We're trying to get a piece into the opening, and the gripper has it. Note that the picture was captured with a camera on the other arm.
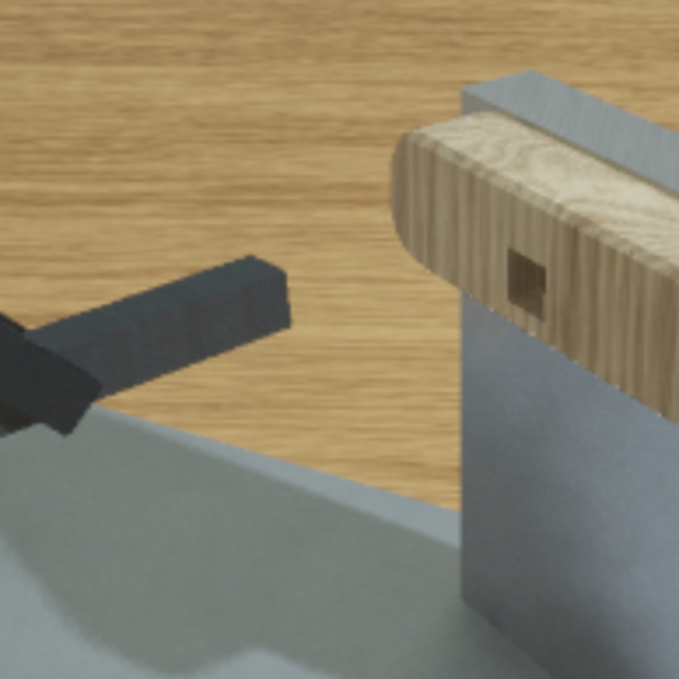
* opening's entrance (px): (525, 284)
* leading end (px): (271, 290)
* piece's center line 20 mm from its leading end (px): (168, 327)
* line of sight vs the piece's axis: 62°
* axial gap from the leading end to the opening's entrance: 4.43 cm
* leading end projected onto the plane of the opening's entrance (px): (482, 223)
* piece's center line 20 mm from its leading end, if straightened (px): (163, 324)

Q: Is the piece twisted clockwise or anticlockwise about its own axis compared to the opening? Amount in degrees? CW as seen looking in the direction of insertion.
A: 5° anticlockwise

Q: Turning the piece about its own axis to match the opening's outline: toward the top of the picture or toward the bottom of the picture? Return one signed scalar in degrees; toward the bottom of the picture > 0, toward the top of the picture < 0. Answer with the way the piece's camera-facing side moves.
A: 5

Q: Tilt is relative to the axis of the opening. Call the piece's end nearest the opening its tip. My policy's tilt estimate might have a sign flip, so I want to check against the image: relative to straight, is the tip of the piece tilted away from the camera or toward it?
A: The tip is tilted away from the camera.

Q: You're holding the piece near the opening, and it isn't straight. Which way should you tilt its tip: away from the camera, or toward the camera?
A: toward

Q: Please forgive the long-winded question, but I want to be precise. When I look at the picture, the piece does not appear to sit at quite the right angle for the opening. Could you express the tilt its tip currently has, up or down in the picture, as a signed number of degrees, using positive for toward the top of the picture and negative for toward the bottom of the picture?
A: +2°

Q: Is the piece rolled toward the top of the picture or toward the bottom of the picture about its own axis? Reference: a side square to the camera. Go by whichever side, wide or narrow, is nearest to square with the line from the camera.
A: down

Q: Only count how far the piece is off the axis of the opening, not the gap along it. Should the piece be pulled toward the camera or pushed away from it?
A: pulled

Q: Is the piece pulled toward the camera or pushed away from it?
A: pushed

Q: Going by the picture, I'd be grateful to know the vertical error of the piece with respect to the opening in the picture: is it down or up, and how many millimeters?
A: Up, 12.8 mm

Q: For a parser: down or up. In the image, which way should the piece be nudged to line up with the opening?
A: down
